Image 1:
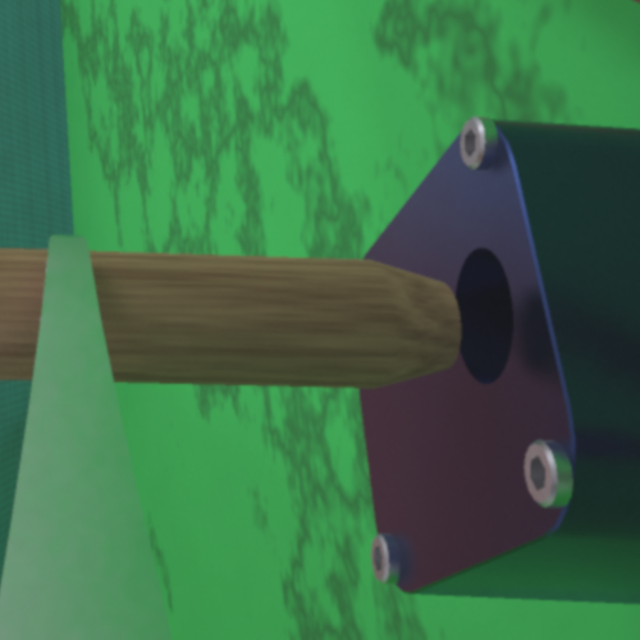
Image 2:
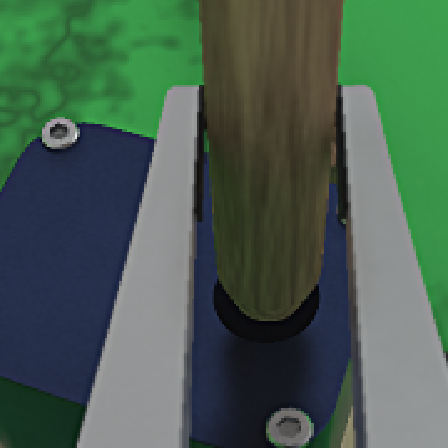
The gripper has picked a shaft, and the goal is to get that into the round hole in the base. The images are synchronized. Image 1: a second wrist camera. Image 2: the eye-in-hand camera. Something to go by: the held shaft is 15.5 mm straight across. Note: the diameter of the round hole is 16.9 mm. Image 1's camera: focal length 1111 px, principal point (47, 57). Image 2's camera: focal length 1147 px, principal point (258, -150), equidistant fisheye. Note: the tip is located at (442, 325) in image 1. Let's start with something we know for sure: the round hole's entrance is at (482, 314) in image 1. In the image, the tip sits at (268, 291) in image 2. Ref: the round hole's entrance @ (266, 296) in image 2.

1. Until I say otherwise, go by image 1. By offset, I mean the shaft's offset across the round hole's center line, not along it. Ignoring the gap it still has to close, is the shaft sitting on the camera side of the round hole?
Yes
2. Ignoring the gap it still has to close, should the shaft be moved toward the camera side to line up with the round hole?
No
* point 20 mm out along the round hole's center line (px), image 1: (326, 306)
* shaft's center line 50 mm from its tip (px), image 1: (41, 314)
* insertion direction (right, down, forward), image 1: [1.00, 0.07, 0.05]
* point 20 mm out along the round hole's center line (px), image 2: (266, 231)
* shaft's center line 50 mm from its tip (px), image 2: (270, 100)
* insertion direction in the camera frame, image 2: [0.00, 0.77, 0.63]
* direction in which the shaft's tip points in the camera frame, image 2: [0.00, 0.75, 0.66]
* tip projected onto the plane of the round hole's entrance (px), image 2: (268, 308)
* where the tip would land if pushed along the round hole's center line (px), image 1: (488, 327)
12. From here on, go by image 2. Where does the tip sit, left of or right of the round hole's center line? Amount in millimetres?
right, 0.4 mm
